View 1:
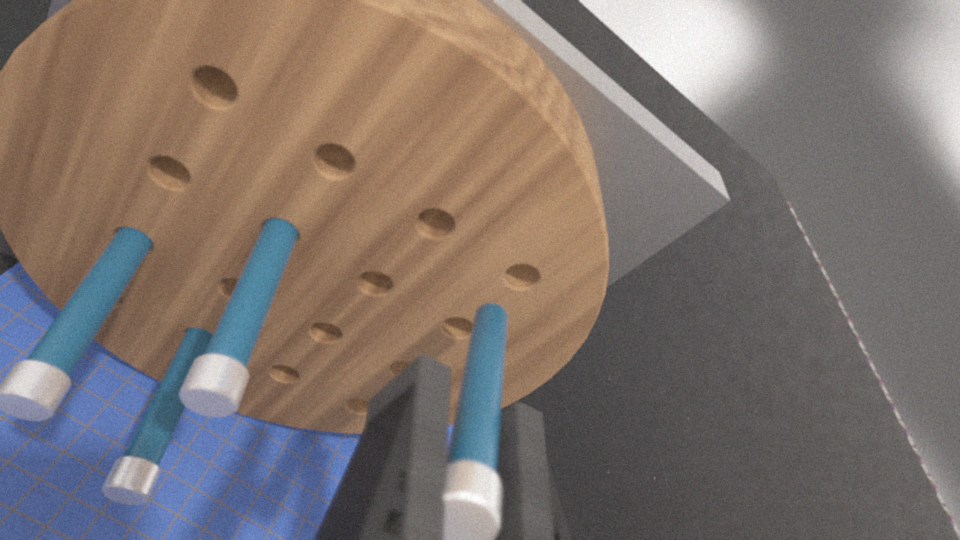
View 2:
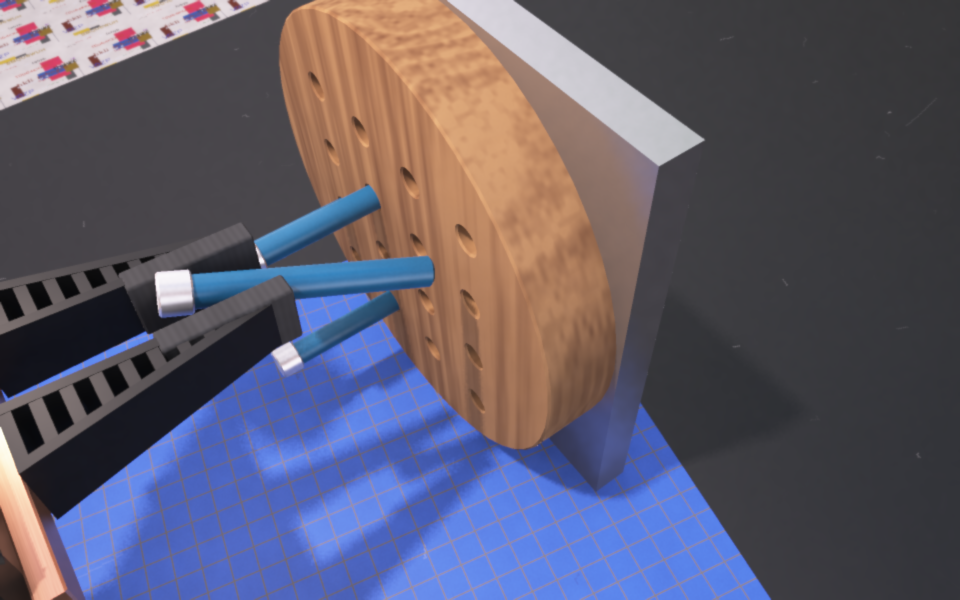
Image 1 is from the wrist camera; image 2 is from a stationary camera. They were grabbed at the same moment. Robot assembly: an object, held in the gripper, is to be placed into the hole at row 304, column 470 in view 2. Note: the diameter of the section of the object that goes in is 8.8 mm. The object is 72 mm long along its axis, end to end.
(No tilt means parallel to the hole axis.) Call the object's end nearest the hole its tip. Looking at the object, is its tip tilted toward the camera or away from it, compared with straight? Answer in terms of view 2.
away

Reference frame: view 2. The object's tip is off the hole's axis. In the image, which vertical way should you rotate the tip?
Up

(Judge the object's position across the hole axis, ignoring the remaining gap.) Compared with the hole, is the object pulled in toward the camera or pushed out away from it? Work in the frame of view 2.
Pulled in

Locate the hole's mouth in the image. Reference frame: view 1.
[457, 328]

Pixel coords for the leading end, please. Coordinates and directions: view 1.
[491, 316]

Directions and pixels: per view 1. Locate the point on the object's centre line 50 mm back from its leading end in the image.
[474, 435]

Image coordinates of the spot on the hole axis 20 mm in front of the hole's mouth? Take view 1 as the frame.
[452, 385]

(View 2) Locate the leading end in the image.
[430, 271]

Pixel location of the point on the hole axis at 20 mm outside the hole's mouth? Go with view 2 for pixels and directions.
[414, 336]

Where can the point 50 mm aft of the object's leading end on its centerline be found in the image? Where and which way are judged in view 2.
[247, 287]

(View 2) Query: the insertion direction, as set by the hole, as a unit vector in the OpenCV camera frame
[0.81, -0.48, 0.34]

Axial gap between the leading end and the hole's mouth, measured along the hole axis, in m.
0.010 m

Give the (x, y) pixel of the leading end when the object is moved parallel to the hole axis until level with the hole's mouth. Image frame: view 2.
[460, 254]

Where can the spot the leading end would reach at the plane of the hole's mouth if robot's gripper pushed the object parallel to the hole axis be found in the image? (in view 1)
[492, 288]

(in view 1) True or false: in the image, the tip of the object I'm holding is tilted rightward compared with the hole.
True
